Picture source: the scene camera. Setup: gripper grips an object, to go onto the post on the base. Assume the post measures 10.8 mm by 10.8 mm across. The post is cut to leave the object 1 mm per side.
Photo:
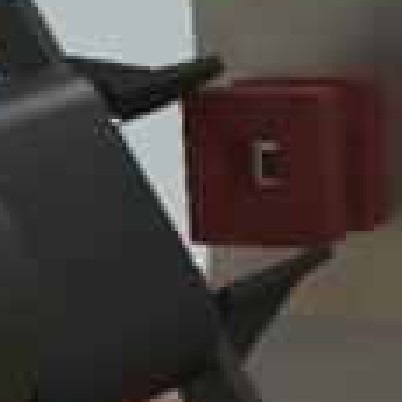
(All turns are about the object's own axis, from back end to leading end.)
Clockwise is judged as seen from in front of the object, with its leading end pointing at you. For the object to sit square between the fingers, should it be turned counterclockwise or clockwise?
clockwise
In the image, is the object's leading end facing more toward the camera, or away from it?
away
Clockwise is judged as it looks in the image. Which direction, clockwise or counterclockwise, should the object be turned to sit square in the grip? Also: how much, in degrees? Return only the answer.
30.5° counterclockwise
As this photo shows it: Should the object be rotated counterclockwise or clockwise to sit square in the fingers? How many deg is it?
30.5° counterclockwise
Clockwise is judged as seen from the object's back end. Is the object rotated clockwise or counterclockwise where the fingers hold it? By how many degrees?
30.5° clockwise
